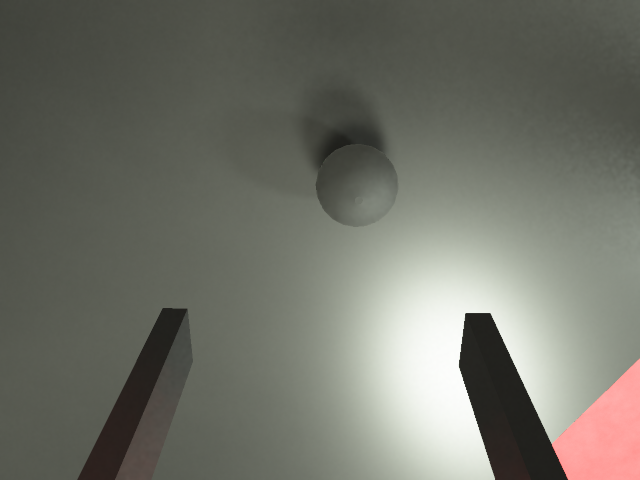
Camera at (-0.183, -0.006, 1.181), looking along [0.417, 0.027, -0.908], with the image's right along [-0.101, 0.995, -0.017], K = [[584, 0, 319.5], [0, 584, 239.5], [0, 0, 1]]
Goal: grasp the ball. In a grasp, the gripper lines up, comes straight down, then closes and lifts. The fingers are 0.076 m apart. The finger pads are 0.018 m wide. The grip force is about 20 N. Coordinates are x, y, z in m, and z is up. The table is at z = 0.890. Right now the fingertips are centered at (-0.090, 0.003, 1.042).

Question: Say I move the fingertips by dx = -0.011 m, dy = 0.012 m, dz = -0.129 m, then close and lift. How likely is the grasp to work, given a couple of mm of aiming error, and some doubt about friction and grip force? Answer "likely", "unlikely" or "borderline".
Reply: borderline
